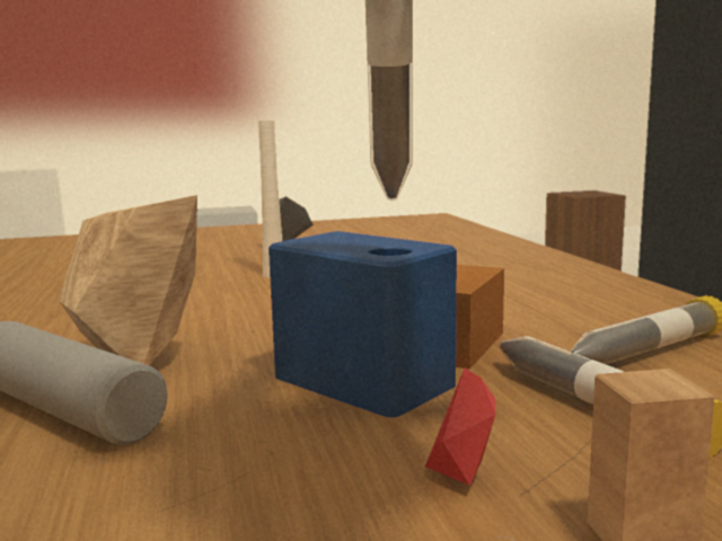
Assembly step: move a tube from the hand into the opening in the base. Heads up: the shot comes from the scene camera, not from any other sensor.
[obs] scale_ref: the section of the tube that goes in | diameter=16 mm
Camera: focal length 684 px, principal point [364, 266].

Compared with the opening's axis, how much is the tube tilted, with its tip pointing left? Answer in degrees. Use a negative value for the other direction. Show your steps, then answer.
Tip at [392, 199]
50 mm back along its center line: [389, 66]
If it were straight, that would be at [390, 64]
The difference has a component of 0.6 px left
At about 2.77 px/mm, that's 0.6 / 2.77 = 0.2 mm
Its upper end leans asin(0.2 / 50) = 0° that way
Final answer: 0
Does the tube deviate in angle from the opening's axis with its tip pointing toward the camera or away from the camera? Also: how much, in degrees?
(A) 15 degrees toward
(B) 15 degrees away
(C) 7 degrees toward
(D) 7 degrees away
B
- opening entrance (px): [390, 251]
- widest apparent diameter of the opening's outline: 42 px
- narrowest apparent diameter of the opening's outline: 8 px
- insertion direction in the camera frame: [0.02, 0.98, 0.21]
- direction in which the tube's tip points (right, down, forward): [0.03, 0.89, 0.45]
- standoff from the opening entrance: 21.4 mm
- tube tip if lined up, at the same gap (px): [389, 197]
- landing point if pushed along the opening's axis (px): [392, 253]
